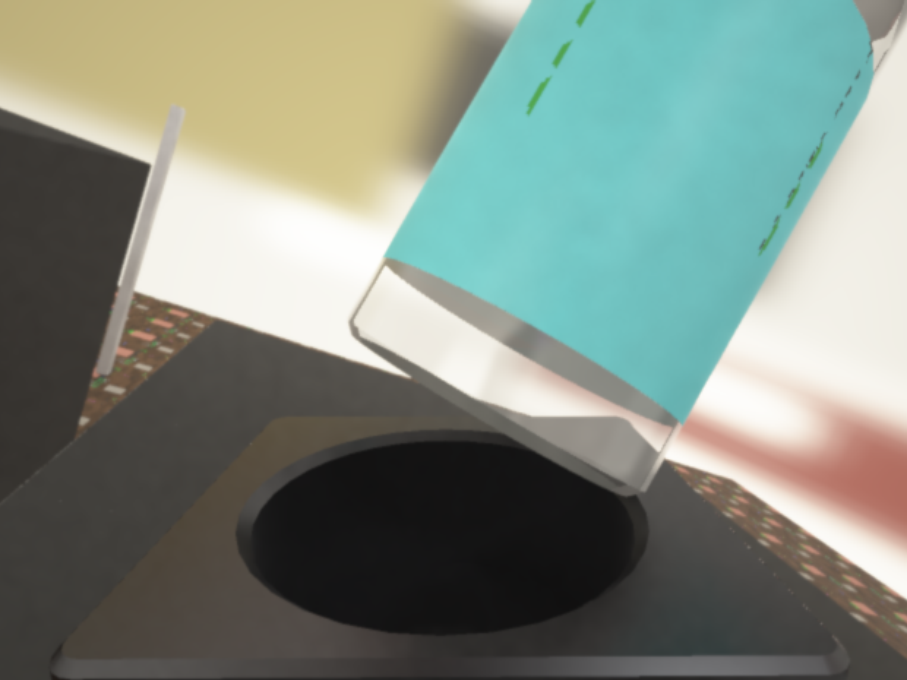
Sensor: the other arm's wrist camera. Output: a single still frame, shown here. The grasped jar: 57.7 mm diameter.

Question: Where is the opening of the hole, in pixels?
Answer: (443, 497)
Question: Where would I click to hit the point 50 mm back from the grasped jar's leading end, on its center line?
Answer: (625, 166)
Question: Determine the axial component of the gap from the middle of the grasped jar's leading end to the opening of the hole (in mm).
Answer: 14.8 mm
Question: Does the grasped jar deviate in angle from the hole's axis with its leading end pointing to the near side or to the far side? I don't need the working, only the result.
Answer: near side
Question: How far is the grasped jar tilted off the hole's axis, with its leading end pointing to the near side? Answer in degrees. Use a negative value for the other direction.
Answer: 14
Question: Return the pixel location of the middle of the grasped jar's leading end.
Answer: (485, 410)
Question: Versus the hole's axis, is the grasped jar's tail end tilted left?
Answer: no
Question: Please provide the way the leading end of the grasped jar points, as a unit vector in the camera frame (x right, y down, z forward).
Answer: [-0.50, 0.87, -0.02]
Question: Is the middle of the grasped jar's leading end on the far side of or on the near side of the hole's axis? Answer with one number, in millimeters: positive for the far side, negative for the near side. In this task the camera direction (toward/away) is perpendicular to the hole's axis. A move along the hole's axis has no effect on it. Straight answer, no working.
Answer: 3.3
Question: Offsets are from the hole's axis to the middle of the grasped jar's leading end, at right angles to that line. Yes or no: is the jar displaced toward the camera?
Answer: No
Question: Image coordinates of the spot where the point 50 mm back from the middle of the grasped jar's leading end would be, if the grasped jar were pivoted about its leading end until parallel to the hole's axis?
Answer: (488, 107)
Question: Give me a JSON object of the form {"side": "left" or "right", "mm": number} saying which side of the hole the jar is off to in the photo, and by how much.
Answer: {"side": "right", "mm": 7.4}
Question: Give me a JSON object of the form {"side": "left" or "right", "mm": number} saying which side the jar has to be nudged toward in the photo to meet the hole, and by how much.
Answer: {"side": "left", "mm": 7.4}
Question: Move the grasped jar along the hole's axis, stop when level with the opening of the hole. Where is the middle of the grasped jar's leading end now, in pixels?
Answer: (484, 488)
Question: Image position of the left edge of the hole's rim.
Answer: (262, 495)
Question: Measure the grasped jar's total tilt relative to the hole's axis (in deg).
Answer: 32°
